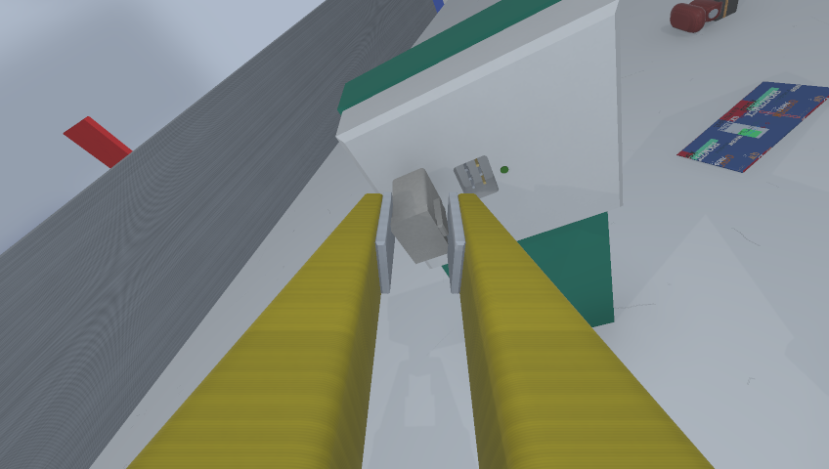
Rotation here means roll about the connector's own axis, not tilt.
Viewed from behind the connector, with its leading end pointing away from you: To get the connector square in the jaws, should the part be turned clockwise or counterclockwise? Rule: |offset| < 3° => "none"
Clockwise
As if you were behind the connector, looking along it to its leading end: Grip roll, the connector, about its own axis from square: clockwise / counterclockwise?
Counterclockwise
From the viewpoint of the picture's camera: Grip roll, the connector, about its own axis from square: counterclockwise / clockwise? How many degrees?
Counterclockwise, 25°
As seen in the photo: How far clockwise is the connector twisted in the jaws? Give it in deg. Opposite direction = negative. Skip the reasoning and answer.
-25
